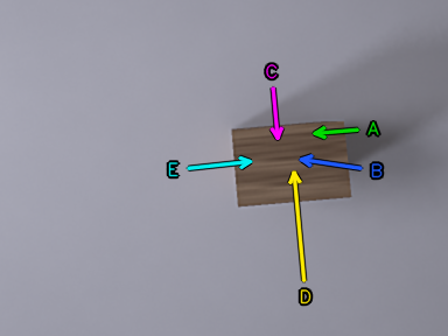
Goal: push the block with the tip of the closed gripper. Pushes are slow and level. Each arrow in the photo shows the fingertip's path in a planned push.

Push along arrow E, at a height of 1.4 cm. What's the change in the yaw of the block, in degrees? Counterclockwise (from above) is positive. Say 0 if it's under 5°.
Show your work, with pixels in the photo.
The push goes from (189, 168) to (250, 161).
In the photo, it goes mostly right.
The center of mass is at (283, 158).
The push's line passes through the center of mass.
Pushing right, through the center of mass, slides it with almost no turn.
Answer: 0
